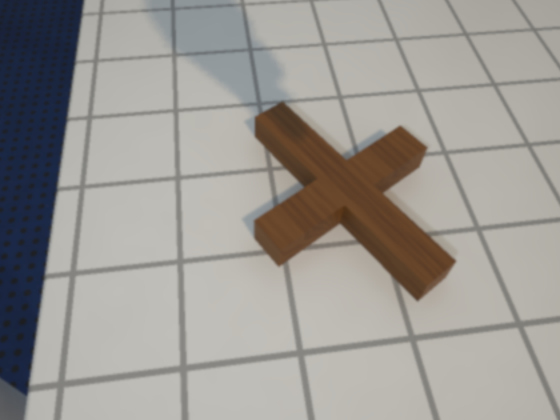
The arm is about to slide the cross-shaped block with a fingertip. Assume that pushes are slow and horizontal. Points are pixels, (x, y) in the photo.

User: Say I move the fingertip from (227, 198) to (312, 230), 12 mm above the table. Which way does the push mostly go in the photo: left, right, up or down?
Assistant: right

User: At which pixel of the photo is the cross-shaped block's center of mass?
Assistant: (343, 191)

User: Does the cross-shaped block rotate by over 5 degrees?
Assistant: Yes.
